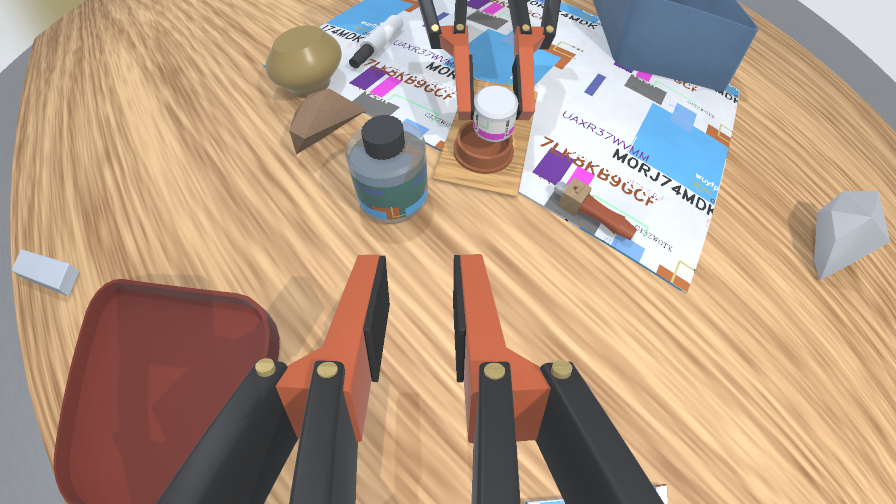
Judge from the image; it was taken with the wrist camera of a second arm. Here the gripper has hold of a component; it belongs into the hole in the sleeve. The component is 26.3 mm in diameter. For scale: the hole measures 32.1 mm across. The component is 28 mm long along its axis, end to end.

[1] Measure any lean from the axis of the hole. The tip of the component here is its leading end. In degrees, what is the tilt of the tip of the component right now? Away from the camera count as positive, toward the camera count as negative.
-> +9.9°

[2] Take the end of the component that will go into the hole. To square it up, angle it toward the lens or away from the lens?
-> Toward the lens

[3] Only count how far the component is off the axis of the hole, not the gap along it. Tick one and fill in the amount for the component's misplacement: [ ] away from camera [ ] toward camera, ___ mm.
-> Away from camera, 5.3 mm

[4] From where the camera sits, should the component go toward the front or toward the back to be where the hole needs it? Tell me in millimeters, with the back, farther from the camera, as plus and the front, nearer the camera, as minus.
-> -5.3 mm

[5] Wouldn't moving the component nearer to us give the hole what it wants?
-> Yes

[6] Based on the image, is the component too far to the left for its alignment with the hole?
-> No

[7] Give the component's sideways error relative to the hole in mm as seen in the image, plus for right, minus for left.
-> +4.7 mm

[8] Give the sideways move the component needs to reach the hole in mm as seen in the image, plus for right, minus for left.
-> -4.7 mm
